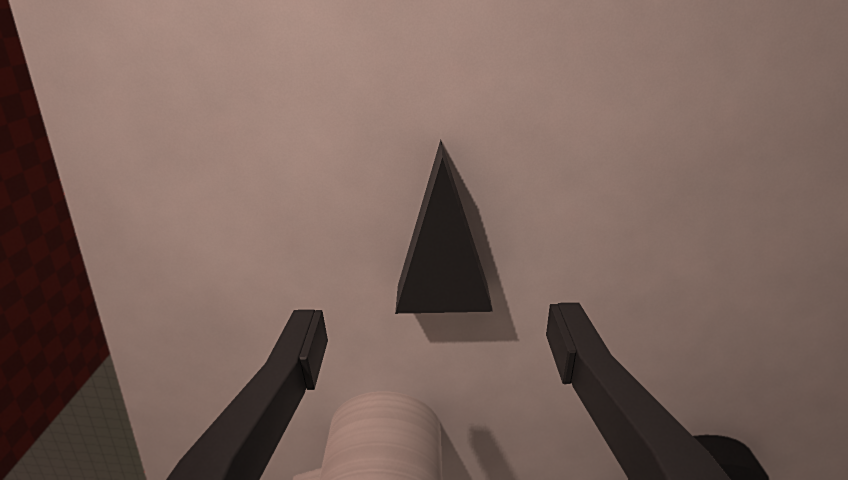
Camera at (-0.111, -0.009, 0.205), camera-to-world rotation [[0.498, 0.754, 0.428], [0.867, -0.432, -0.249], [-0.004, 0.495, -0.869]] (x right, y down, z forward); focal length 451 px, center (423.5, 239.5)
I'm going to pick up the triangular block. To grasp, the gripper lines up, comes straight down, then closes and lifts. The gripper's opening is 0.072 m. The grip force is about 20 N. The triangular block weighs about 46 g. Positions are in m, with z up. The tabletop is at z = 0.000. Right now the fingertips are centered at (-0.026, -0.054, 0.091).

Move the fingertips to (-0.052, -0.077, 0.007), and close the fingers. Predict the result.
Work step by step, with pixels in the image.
Open fingertips: (286, 190) and (437, 185)
Their height above the table: 0.007 m
Way in: a finger hits the triangular block at (443, 188).
Answer: A finger hits the triangular block on the way in.
